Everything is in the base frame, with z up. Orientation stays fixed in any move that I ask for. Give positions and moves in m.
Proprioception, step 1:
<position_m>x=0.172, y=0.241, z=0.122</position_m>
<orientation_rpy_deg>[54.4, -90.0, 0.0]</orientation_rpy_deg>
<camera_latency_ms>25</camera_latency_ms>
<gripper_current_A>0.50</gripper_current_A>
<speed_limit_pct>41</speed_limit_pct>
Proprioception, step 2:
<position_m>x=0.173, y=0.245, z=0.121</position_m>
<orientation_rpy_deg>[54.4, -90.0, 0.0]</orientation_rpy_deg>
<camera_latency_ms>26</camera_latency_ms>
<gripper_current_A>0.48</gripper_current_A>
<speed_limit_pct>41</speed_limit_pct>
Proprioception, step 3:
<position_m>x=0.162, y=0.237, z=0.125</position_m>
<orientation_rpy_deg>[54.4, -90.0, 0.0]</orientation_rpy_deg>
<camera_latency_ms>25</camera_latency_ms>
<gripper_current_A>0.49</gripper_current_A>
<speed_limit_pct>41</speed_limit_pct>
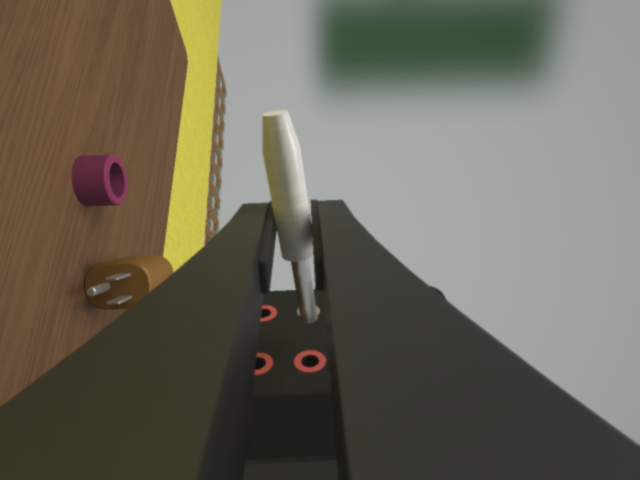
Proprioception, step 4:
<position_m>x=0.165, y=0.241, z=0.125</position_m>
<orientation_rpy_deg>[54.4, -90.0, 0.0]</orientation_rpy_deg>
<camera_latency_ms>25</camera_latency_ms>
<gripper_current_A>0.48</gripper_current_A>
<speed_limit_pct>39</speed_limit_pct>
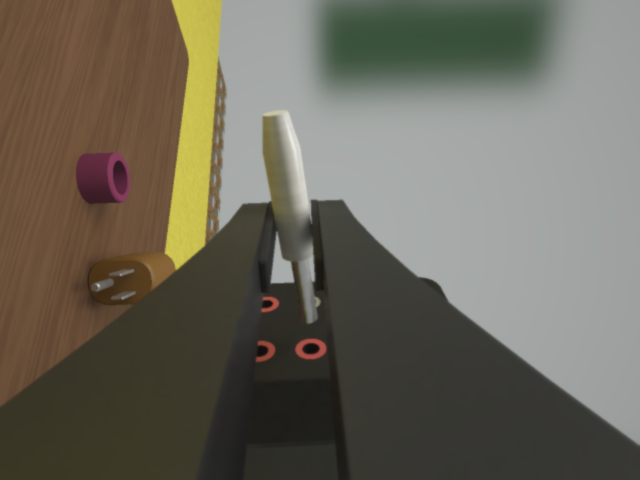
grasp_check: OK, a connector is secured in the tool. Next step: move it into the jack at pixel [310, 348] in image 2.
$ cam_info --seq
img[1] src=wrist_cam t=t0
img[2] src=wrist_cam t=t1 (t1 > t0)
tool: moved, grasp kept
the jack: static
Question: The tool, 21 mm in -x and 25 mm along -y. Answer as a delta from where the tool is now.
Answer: x=-0.021, y=-0.025, z=0.000
